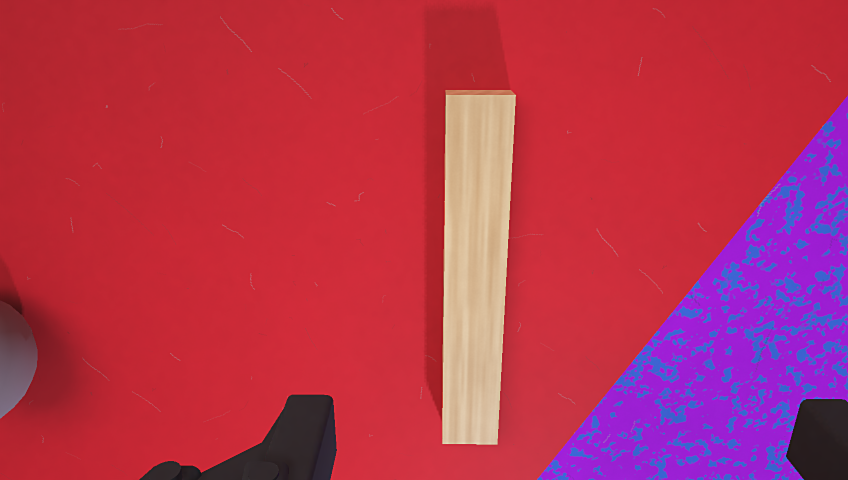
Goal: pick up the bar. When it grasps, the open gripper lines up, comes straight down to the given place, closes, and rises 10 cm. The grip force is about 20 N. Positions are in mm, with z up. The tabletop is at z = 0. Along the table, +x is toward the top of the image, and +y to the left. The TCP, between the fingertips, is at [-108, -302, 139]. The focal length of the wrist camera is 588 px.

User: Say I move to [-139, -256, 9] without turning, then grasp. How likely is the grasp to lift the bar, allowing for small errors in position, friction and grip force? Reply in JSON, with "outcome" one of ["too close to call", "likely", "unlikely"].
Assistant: {"outcome": "unlikely"}
